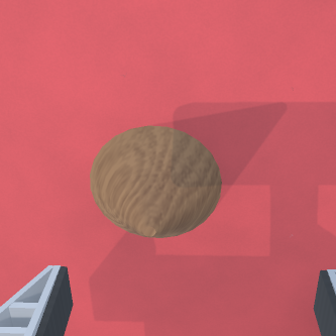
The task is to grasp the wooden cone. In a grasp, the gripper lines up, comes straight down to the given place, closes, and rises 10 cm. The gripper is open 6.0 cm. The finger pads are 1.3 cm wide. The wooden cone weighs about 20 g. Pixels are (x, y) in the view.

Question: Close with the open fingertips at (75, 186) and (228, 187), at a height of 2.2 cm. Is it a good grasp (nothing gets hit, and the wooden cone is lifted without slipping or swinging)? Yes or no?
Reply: No
